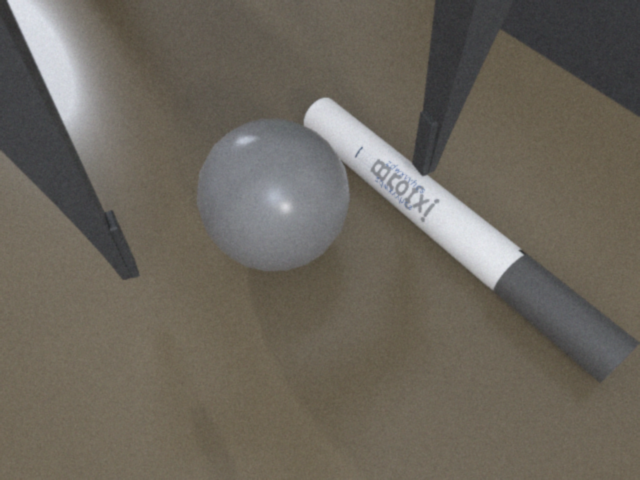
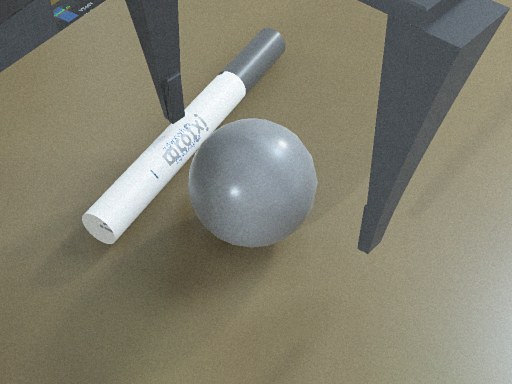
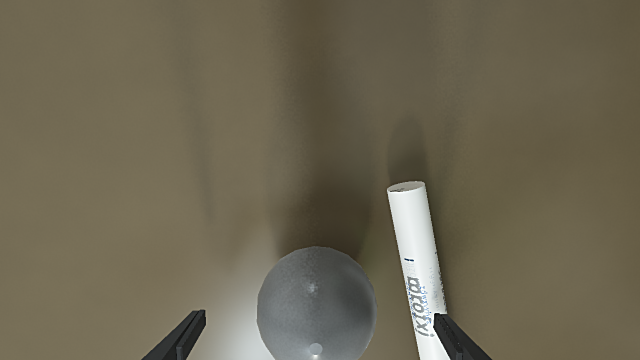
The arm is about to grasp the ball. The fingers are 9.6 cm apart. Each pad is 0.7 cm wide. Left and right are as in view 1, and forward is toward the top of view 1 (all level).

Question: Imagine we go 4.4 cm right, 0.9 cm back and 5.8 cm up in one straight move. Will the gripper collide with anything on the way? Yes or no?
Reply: No
